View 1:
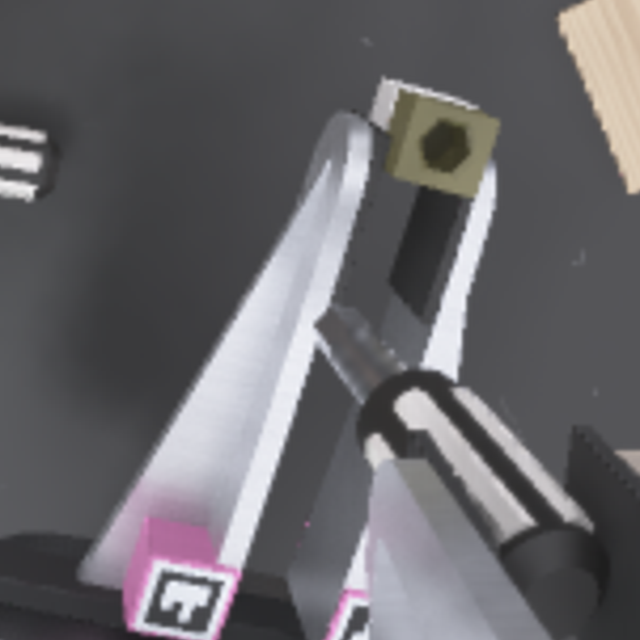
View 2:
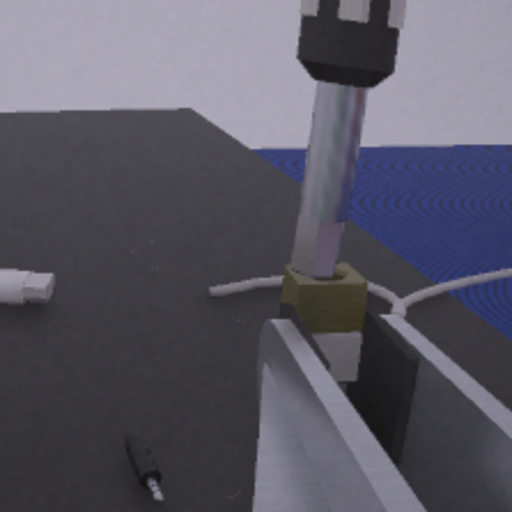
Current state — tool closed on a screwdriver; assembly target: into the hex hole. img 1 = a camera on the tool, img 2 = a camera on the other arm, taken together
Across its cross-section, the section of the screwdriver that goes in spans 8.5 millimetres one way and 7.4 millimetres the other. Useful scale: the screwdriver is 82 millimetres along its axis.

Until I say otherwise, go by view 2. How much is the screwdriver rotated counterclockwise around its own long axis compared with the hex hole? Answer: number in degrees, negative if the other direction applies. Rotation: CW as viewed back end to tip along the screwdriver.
+5

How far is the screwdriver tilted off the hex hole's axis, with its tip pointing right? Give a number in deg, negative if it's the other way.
-6

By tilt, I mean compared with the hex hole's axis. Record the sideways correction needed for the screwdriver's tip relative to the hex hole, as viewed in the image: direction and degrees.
Right, 6°

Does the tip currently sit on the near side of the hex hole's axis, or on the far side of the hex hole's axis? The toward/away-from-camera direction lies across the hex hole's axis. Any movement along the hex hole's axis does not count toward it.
Near side

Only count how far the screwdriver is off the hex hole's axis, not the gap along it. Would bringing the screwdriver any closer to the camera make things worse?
Yes

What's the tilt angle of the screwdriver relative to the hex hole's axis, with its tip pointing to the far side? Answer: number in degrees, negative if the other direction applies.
0

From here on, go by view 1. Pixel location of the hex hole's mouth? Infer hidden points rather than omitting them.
[447, 149]

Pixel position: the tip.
[336, 326]

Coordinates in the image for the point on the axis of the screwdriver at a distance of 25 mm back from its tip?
[387, 390]

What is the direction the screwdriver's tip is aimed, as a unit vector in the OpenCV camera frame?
[-0.14, -0.26, 0.96]

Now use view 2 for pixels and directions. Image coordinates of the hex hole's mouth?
[324, 273]

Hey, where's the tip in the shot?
[312, 271]

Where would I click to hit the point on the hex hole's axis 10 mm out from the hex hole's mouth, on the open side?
[328, 229]

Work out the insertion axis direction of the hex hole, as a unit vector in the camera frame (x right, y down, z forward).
[0.00, 0.98, 0.19]

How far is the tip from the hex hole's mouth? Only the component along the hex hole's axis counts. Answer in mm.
11.0 mm

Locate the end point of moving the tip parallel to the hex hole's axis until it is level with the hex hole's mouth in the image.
[307, 331]

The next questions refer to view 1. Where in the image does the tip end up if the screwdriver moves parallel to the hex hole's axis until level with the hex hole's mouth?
[322, 305]

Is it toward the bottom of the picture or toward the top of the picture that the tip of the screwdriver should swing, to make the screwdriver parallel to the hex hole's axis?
Down

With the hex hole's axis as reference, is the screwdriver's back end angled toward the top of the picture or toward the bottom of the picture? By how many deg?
3 degrees down
